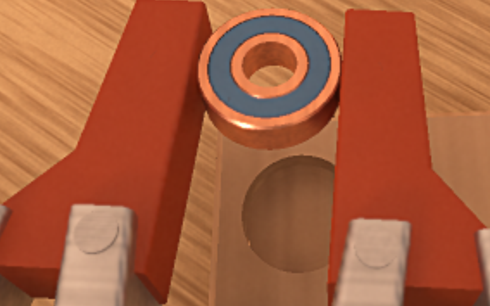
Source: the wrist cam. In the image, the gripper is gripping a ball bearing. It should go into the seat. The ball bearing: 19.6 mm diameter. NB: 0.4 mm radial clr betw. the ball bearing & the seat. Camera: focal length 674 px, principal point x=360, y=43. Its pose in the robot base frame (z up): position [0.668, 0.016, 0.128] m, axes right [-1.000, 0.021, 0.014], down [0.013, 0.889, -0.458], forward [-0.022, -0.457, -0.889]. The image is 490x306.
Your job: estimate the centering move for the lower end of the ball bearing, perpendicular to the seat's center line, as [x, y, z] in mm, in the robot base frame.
[-2.2, 10.6, 0.0]

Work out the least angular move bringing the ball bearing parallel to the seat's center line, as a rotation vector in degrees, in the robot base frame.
[-8, 1, 0]

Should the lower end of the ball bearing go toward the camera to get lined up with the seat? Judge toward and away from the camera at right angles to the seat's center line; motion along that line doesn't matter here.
Yes

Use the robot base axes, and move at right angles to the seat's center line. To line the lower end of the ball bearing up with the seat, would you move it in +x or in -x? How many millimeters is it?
-x, 2.2 mm
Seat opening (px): x=300, y=211
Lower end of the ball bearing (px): x=272, y=87
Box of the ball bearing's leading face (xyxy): [203, 32, 341, 149]
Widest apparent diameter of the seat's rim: 120 px
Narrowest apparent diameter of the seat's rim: 115 px
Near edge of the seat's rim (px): x=315, y=270
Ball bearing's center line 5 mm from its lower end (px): x=270, y=68
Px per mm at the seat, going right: 5.8
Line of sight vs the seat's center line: 14°
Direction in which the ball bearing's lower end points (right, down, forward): [-0.03, 0.58, 0.81]
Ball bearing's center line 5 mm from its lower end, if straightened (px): x=269, y=72
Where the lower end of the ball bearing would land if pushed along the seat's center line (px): x=289, y=153
